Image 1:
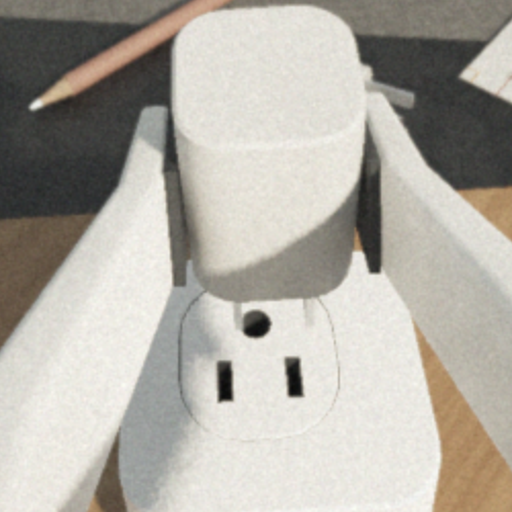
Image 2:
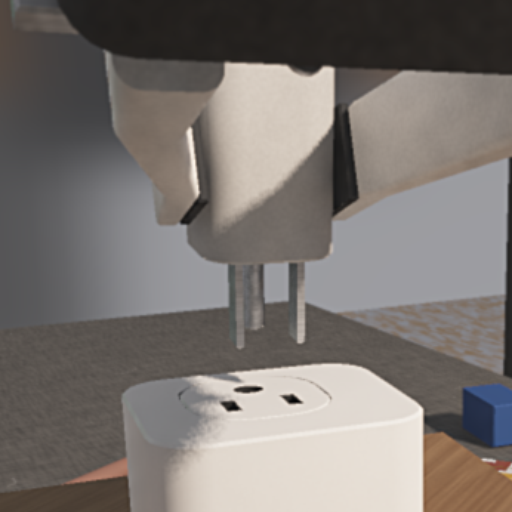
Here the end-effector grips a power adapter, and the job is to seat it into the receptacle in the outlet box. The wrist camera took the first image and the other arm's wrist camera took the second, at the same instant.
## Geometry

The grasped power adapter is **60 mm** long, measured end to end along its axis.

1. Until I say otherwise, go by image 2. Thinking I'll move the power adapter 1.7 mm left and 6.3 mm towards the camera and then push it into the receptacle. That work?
Not yet. Swing the power adapter's top 5 degrees away from the camera, pivoting on its bottom. Then make that move, and slide it straight in.
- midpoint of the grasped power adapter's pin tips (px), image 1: (270, 286)
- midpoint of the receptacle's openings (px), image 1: (257, 352)
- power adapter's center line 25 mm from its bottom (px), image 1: (268, 208)
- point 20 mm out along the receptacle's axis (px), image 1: (254, 288)
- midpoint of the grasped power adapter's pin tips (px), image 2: (260, 334)
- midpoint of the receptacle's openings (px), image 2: (255, 396)
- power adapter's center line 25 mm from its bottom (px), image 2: (259, 219)
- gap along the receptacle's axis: 12.0 mm
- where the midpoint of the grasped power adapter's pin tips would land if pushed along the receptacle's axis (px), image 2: (262, 388)
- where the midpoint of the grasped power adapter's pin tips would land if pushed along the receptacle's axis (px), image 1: (271, 323)
